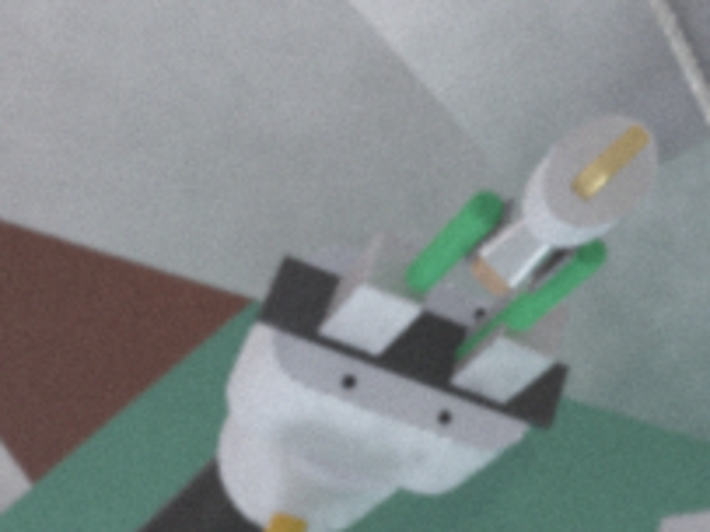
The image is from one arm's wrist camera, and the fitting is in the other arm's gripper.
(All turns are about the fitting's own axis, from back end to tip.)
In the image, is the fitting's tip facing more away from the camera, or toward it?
Toward
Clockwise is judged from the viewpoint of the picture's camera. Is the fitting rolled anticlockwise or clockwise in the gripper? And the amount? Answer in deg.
Clockwise, 25°
